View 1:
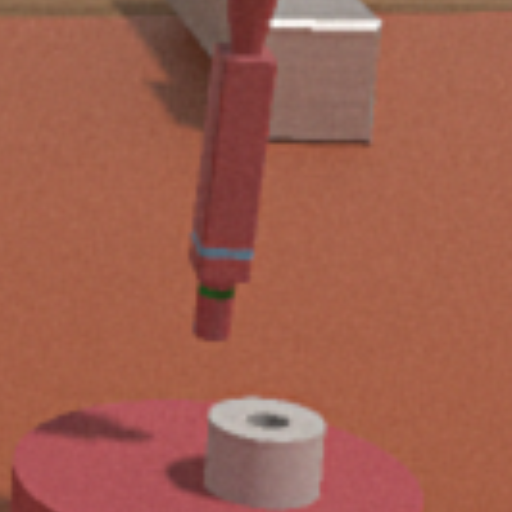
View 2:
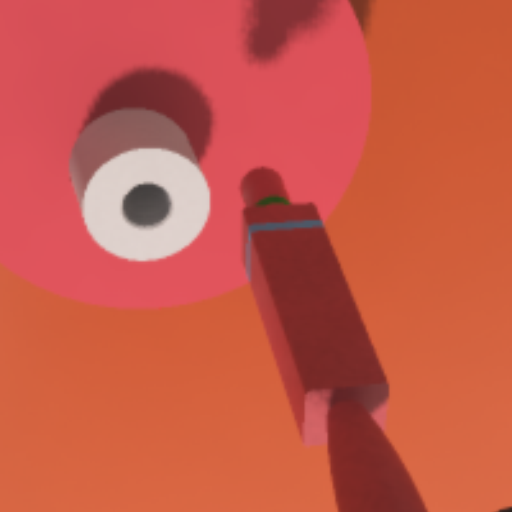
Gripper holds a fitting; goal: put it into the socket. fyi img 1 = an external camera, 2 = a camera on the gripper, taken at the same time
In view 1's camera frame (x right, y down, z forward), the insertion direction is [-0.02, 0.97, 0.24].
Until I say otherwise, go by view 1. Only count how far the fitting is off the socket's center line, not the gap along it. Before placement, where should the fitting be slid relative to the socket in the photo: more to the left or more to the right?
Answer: It should be slid more to the right.

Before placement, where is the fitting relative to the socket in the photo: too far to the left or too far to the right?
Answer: It's too far to the left.

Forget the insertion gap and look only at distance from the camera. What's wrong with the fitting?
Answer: Too far from the camera.

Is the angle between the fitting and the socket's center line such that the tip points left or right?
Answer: left

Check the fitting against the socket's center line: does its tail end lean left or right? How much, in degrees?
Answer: right, 3°

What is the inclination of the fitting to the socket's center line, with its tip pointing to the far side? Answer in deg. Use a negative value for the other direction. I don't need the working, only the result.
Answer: +2

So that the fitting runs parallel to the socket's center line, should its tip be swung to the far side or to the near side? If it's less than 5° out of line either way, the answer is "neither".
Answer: neither
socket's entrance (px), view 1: (266, 419)
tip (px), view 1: (210, 334)
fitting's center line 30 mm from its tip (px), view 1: (245, 54)
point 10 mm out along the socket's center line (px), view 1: (274, 324)
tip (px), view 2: (261, 185)
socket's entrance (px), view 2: (147, 206)
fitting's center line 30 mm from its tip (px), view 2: (345, 413)
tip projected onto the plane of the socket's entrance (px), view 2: (245, 153)
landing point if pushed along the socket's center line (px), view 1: (207, 385)
